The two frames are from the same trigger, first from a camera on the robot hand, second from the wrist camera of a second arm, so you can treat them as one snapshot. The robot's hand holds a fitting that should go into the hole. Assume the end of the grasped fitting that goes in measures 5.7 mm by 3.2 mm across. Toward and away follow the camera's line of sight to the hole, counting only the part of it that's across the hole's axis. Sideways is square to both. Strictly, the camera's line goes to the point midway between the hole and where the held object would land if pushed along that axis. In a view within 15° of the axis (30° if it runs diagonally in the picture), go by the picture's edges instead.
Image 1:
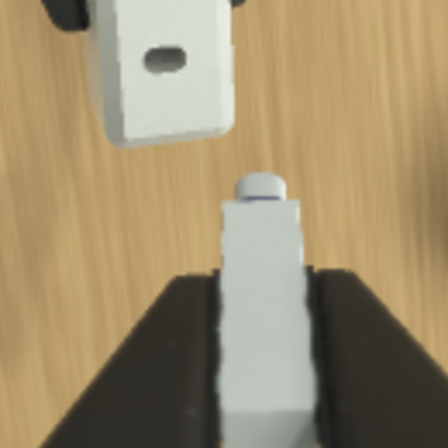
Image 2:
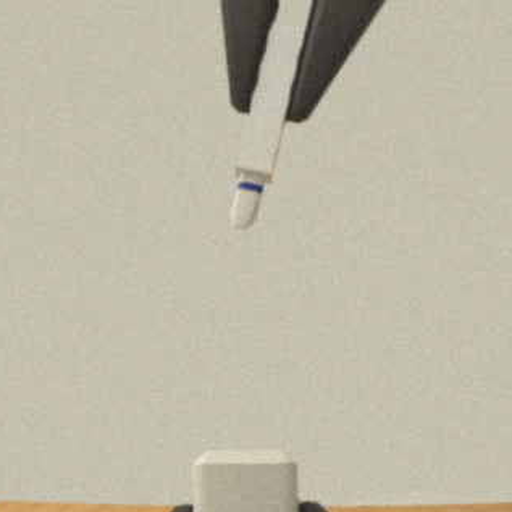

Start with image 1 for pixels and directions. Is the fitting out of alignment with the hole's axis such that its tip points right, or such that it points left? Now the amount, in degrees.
12 degrees right
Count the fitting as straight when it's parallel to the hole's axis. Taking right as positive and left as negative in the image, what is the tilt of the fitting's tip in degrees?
12°
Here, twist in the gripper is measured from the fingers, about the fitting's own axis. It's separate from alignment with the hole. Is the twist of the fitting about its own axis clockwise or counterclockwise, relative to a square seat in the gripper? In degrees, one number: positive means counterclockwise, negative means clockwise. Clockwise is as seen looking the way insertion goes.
0
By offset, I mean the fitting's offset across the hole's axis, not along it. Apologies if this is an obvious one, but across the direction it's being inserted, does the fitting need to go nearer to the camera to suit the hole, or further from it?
further
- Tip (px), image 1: (259, 178)
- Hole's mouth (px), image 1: (164, 59)
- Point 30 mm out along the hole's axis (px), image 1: (211, 138)
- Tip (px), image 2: (240, 227)
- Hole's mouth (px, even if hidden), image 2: (251, 452)
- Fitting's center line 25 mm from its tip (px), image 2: (265, 127)
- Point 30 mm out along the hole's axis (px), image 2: (249, 311)
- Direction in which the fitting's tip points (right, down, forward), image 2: [-0.23, 0.97, -0.10]
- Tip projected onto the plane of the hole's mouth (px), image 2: (243, 452)
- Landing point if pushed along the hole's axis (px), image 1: (174, 44)
